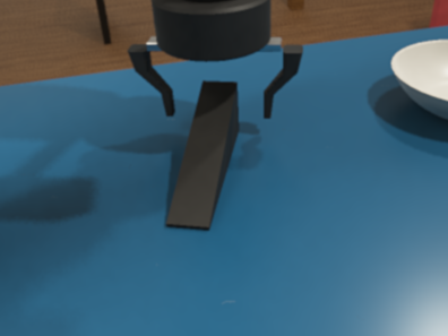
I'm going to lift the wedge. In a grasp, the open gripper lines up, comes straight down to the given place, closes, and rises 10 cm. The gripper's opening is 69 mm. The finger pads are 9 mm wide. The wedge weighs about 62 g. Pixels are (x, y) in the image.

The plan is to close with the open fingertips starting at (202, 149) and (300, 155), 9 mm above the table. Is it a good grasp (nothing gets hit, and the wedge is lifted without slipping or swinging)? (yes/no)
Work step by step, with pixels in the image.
Way in: a finger hits the wedge at (200, 122).
Answer: no
